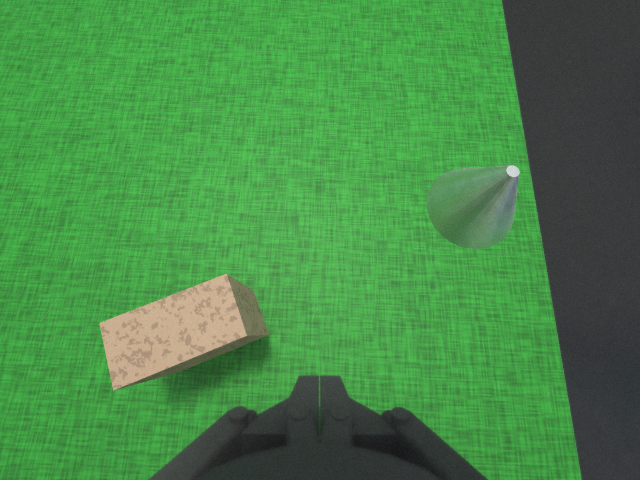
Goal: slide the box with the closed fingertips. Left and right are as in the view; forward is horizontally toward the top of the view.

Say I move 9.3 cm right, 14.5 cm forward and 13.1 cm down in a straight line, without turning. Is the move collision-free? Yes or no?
No
